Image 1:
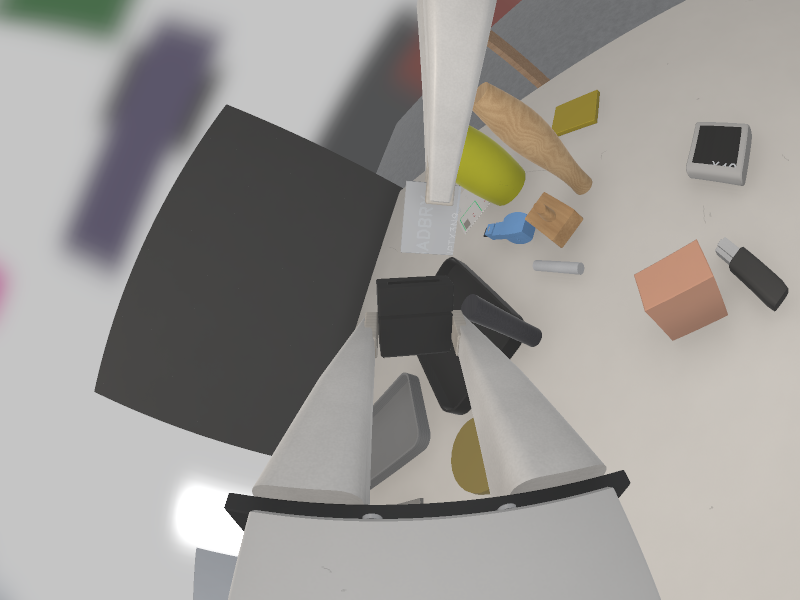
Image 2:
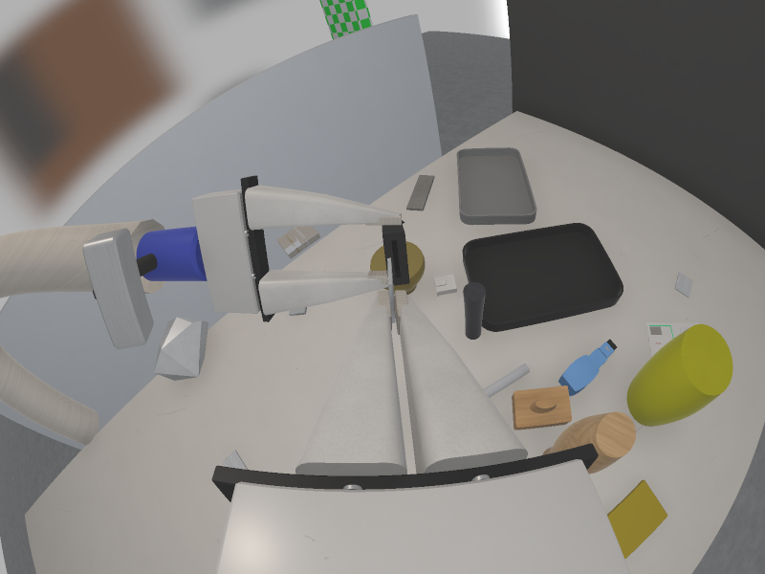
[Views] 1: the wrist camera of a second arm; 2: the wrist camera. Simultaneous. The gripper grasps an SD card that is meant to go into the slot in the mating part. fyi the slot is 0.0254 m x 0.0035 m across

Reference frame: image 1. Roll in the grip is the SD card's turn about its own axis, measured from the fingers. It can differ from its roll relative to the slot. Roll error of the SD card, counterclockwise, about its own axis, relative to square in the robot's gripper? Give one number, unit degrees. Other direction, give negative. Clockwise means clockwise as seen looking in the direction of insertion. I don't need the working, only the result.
5

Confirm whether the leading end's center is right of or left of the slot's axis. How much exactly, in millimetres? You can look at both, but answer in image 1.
right, 6 mm

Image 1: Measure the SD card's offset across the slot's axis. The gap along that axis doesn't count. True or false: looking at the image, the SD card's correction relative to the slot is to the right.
False

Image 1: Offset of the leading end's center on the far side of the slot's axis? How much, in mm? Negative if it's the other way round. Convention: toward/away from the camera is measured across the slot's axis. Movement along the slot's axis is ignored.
-4

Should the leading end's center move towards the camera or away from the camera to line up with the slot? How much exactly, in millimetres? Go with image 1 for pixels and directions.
away, 4 mm

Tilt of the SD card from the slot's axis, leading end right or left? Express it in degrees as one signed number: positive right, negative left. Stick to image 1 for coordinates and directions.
-6

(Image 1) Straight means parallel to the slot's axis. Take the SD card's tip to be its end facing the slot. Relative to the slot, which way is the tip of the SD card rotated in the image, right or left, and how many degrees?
Left, 6 degrees
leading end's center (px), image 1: (426, 253)
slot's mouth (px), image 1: (414, 281)
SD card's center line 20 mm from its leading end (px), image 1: (431, 209)
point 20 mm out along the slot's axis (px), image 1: (414, 240)
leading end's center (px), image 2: (390, 276)
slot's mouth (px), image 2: (396, 259)
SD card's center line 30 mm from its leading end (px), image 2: (391, 302)
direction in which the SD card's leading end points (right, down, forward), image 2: [0.00, -0.49, 0.87]
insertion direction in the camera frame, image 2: [-0.01, -0.40, 0.92]
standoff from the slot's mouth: 15 mm
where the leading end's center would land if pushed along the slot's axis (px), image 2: (390, 267)
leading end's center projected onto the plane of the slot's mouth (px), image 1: (426, 284)

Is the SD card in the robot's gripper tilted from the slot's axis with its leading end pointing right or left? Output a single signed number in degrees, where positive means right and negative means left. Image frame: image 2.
2
